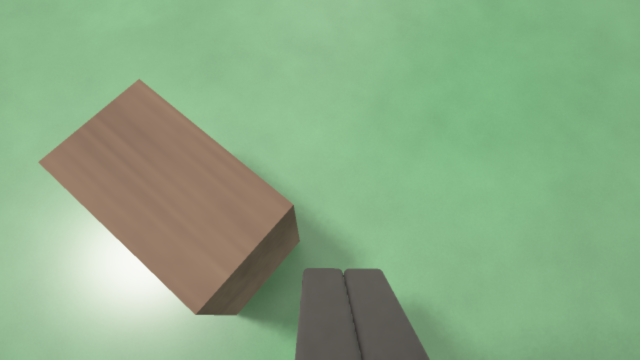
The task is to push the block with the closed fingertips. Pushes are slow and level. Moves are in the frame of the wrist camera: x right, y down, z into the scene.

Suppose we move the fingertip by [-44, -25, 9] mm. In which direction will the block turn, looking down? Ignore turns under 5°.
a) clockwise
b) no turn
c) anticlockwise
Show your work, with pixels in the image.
The push goes from [342, 300] to [218, 223].
In the image, it goes mostly left.
The center of mass is at [192, 208]. Projected to the push's height, it's at [179, 196].
The push's line passes through the center of mass.
Pushing left, through the center of mass, slides it with almost no turn.
Answer: b
